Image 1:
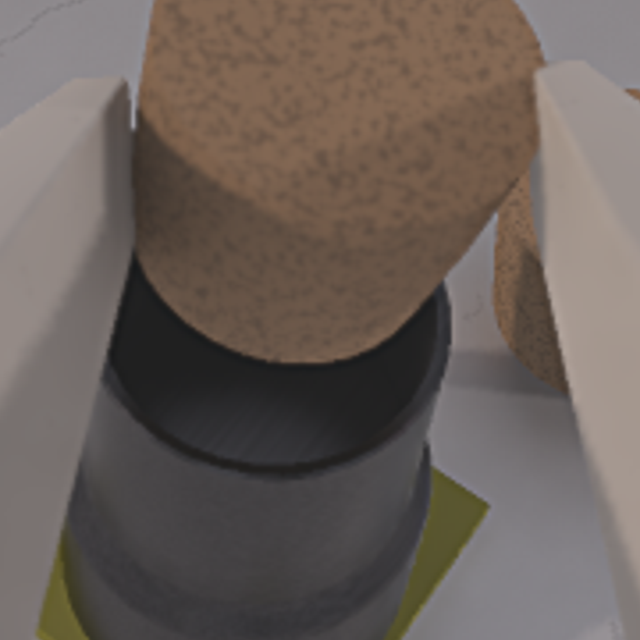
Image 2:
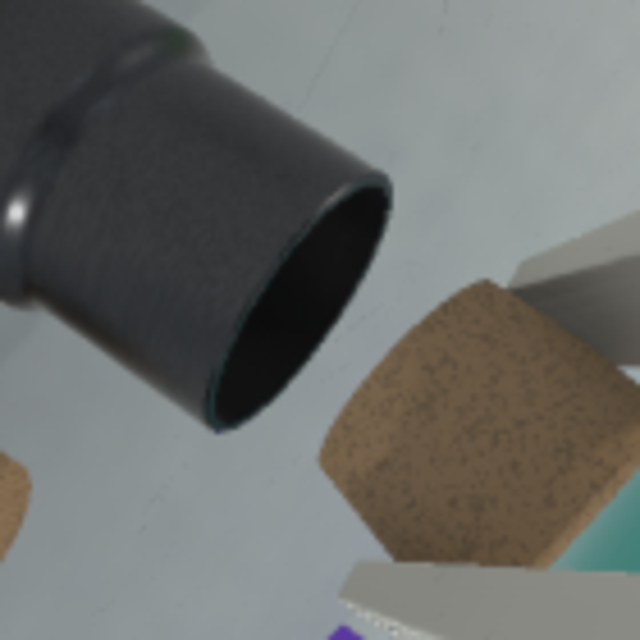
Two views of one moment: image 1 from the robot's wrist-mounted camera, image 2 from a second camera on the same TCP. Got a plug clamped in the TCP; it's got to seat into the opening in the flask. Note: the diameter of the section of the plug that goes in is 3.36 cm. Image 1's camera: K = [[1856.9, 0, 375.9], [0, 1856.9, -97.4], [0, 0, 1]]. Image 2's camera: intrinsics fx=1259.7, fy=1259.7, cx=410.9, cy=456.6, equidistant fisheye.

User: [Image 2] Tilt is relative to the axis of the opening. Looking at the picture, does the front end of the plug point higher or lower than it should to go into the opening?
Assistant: higher
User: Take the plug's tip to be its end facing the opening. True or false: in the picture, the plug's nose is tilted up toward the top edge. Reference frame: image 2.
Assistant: True
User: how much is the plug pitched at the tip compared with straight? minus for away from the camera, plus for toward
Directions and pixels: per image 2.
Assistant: -3°
